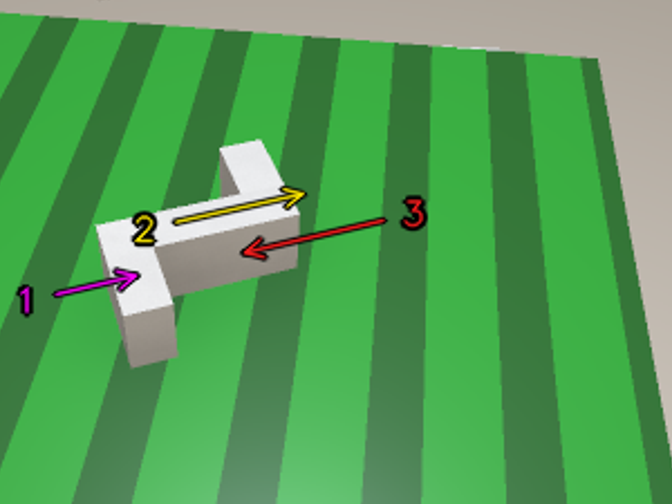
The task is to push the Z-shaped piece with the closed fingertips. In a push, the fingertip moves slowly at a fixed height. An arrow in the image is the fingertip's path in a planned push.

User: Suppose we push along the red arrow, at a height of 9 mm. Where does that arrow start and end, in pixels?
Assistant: From (383, 220) to (244, 252)

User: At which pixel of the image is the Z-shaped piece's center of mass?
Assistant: (199, 247)

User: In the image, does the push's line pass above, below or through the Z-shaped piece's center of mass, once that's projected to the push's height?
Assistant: Through it

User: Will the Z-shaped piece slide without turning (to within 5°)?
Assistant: Yes
